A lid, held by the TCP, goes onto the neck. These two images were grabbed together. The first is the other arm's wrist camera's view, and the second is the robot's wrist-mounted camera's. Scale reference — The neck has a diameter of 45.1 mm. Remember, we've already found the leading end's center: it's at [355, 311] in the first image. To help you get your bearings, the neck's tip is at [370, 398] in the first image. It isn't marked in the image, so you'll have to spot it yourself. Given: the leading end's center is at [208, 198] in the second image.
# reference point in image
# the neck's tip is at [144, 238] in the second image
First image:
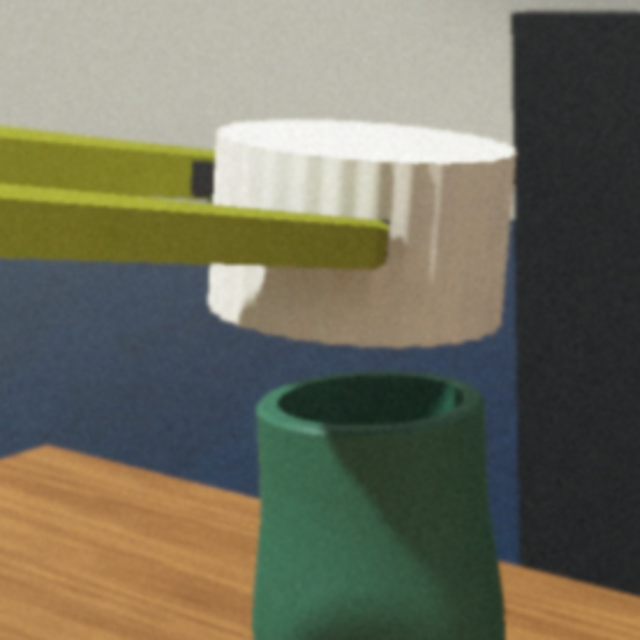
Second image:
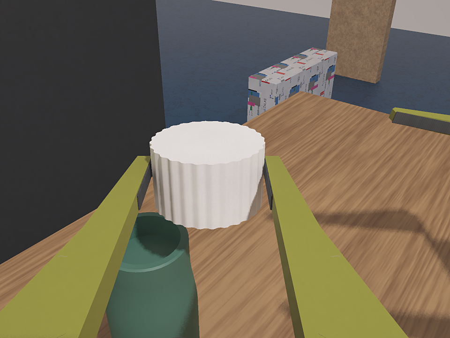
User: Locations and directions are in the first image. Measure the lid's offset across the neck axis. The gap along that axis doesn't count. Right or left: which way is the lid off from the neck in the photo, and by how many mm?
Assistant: Left, 2.2 mm

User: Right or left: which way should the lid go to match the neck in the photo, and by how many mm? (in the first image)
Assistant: Right, 2.2 mm

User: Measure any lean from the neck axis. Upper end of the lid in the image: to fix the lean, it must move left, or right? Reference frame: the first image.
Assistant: left

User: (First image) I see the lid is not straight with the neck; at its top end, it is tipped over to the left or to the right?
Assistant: It is tipped to the right.

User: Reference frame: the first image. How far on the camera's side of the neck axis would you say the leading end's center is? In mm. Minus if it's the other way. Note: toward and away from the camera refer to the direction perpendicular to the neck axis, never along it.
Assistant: 33.2

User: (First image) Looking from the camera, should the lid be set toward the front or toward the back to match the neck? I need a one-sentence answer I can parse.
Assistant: It should be set toward the back.
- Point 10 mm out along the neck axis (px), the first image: [368, 349]
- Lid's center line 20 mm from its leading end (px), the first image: [363, 198]
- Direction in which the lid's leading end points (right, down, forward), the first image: [-0.07, 0.97, 0.24]
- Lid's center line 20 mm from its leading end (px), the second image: [208, 160]
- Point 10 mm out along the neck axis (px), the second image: [142, 223]
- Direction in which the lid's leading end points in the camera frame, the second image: [0.00, 0.90, 0.44]
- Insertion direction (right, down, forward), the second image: [0.00, 0.85, 0.53]
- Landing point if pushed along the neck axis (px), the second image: [209, 239]
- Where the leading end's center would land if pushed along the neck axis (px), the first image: [360, 449]
